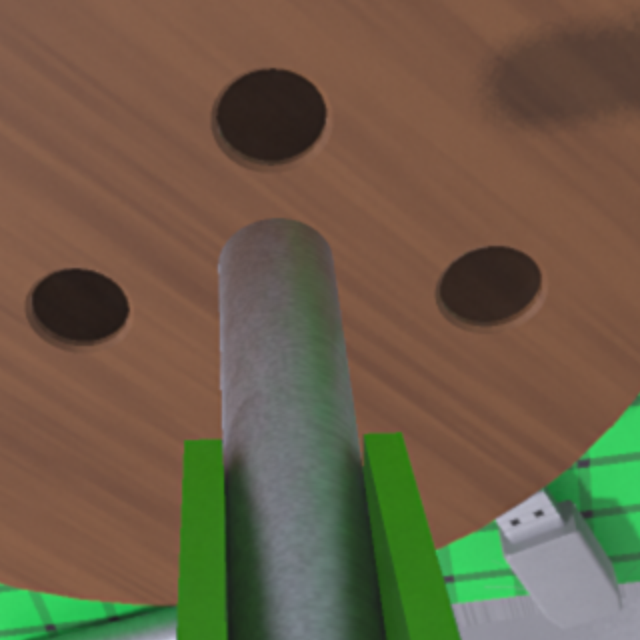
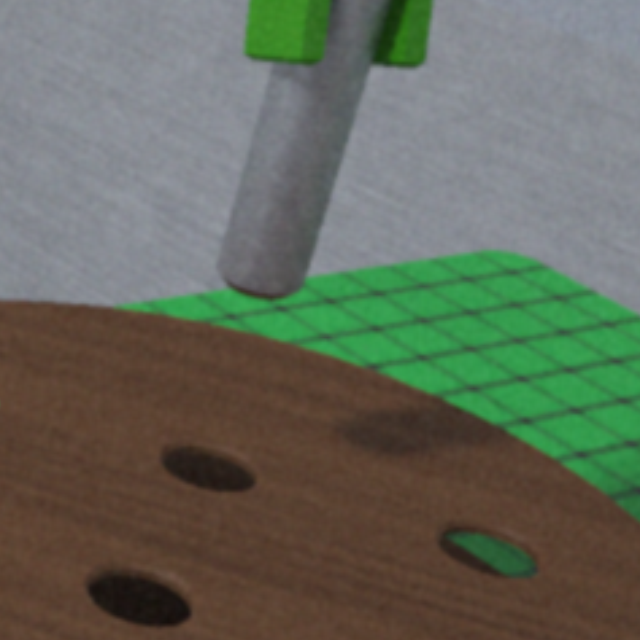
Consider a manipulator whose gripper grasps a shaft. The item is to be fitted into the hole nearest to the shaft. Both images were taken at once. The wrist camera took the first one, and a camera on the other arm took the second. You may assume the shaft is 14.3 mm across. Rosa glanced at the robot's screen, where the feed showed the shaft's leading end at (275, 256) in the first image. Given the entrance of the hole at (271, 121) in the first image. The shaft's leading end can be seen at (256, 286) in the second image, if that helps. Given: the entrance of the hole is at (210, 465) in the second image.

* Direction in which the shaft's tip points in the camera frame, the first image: [-0.01, -0.63, 0.78]
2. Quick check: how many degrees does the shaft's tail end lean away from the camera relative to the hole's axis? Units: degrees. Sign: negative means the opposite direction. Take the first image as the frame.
0
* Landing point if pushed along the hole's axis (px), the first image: (272, 118)
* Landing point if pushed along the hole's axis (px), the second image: (210, 464)
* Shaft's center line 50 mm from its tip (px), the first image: (300, 559)
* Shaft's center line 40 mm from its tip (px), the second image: (324, 53)
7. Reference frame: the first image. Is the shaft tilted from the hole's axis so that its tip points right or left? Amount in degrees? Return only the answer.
Left, 2 degrees
